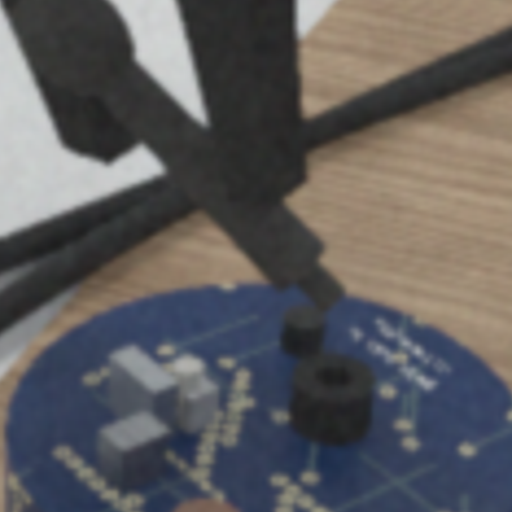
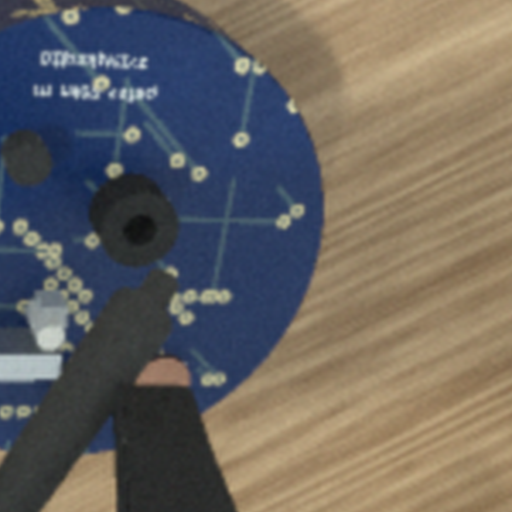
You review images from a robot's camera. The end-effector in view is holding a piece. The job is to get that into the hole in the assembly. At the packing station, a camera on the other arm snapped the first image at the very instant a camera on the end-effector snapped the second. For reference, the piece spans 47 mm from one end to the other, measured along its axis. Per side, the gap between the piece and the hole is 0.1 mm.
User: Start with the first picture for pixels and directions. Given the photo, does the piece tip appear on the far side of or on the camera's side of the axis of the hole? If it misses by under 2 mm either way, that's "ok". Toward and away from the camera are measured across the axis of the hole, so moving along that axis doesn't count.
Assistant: ok
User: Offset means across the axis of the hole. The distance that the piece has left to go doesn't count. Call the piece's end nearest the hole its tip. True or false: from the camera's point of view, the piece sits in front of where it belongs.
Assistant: True
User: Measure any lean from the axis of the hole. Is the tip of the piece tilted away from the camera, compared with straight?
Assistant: No
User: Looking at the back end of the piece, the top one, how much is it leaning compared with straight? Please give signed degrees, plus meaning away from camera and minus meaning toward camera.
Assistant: +12.8°
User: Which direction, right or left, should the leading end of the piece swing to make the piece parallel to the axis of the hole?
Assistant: left
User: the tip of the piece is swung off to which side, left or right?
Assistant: right
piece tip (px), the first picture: (334,300)
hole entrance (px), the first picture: (334,376)
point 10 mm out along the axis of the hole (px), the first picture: (341,300)
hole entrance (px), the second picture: (140,230)
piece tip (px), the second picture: (164,280)
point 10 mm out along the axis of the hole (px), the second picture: (164,269)
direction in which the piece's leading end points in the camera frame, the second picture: [0.51, -0.68, 0.53]
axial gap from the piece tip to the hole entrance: 10 mm
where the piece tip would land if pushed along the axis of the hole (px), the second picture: (139,239)
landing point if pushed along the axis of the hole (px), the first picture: (326,380)
